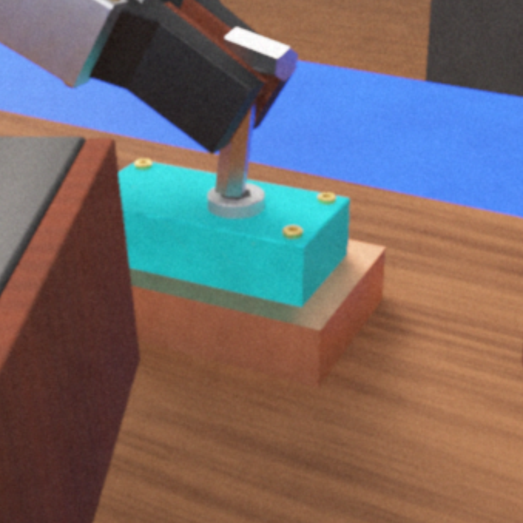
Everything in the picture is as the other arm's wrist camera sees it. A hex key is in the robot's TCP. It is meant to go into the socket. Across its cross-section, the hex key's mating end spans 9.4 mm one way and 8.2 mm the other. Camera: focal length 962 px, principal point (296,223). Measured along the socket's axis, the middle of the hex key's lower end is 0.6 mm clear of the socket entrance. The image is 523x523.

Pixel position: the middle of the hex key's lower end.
(229,192)
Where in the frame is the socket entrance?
(236,193)
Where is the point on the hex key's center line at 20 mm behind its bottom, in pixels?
(237,129)
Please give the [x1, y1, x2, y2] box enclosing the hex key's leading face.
[217, 187, 242, 197]
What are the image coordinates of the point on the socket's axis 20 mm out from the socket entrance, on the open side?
(234,129)
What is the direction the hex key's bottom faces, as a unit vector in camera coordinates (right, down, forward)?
[-0.13, 0.90, 0.42]
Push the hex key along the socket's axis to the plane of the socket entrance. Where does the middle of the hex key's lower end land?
(229,194)
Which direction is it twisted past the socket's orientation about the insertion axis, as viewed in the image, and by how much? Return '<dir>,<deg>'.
clockwise,18
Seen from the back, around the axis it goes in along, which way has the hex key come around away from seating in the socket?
Clockwise
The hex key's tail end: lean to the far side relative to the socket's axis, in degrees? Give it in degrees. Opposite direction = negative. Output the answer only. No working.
0
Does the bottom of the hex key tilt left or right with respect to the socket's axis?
Left
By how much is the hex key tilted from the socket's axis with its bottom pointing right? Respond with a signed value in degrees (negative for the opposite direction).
-7
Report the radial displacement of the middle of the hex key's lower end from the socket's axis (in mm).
2.0
